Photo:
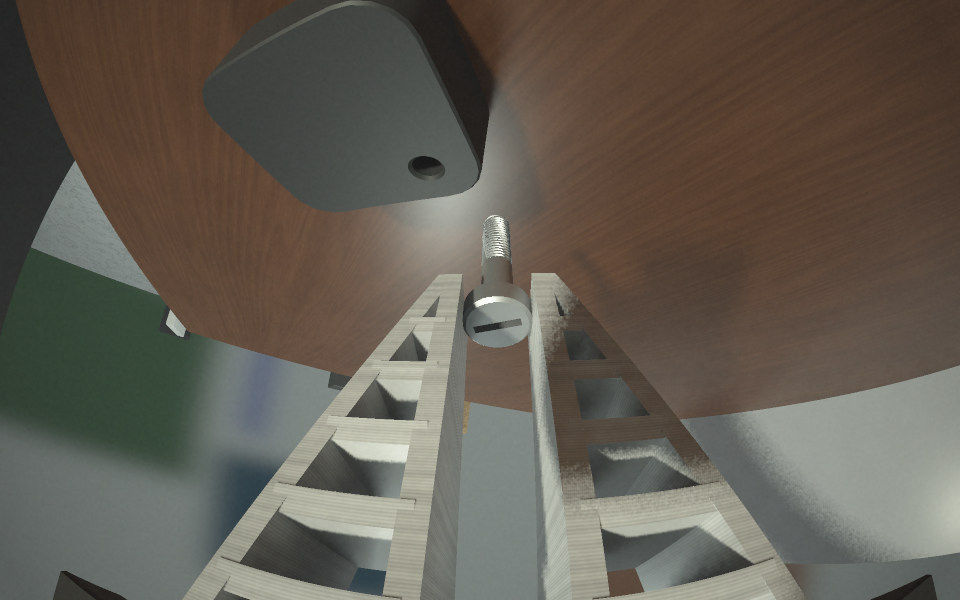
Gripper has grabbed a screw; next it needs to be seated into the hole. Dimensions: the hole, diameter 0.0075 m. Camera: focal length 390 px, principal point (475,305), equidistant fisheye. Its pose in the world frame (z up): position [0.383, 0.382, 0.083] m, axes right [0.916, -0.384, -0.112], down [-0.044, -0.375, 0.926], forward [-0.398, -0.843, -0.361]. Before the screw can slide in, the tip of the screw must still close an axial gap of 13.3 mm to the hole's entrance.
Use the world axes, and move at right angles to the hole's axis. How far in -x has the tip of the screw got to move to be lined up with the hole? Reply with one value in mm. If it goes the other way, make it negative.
15.8

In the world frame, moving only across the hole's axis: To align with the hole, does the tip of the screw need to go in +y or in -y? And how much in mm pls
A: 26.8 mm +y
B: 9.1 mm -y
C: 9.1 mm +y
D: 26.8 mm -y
C

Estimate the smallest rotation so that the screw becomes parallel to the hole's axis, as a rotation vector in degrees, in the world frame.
[24, -14, 0]

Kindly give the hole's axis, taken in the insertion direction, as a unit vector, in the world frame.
[0.00, 0.00, -1.00]

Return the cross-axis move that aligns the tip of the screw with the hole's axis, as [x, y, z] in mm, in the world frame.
[-15.8, 9.1, 0.0]

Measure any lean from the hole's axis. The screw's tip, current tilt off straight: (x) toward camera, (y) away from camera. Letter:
y
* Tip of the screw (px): (496,225)
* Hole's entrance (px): (426,168)
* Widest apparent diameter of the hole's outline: 30 px
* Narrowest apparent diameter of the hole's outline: 19 px
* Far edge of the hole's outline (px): (426,178)
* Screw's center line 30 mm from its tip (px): (497,316)
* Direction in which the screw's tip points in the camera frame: [0.04, -0.66, 0.75]
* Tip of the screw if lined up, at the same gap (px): (415,213)
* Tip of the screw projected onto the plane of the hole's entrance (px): (500,180)
